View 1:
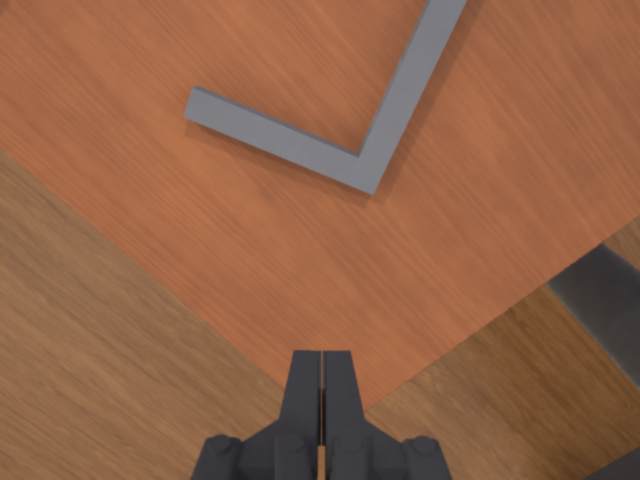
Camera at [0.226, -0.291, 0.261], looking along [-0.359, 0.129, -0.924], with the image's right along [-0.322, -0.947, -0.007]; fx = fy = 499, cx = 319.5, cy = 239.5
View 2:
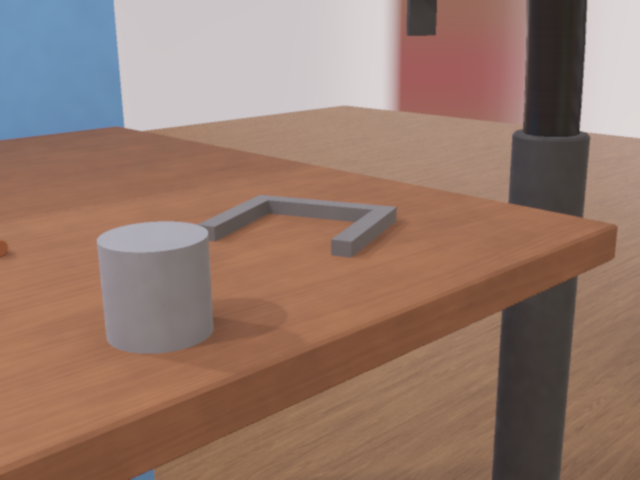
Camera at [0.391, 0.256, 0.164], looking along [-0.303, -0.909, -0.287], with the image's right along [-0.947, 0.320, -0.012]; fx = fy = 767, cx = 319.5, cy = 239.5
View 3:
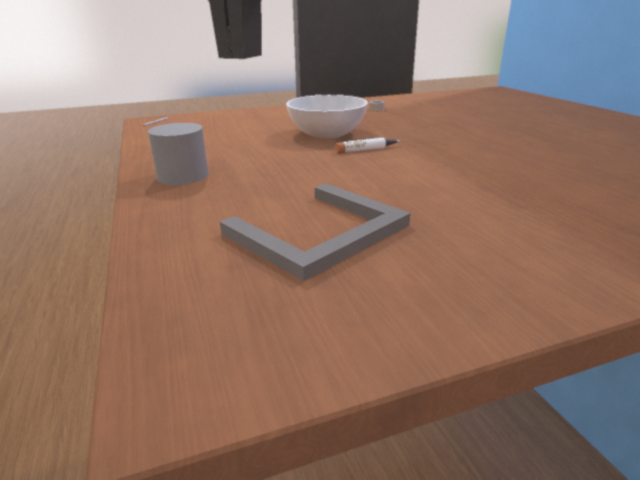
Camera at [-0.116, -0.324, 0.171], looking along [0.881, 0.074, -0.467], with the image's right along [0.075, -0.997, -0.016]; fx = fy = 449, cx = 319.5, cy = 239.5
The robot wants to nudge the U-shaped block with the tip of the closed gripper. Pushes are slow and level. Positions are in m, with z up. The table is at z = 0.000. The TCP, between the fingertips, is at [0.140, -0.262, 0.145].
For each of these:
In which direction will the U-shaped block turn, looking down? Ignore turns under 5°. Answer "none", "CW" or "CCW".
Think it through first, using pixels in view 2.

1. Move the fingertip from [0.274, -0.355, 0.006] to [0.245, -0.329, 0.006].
Center of mass: [307, 218]
Path: [220, 209] to [262, 213]
Looking along the push, its line passes 0.001 m right of the center of mass.
That leaves almost no lever to turn it.
Answer: none
